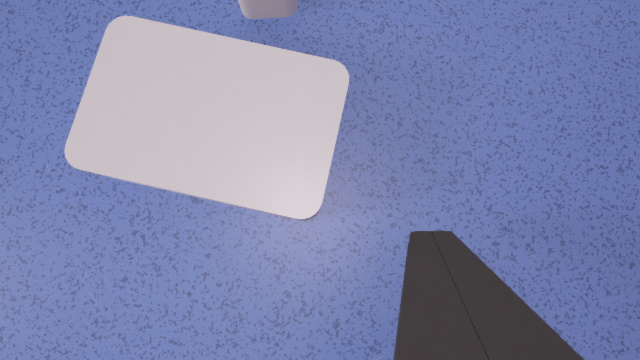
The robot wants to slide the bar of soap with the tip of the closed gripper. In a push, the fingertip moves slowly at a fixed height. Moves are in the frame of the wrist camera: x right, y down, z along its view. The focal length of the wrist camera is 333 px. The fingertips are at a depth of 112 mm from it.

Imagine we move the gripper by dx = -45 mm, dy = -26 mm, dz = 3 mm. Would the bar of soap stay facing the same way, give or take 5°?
Yes

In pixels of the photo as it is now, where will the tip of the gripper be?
[294, 161]
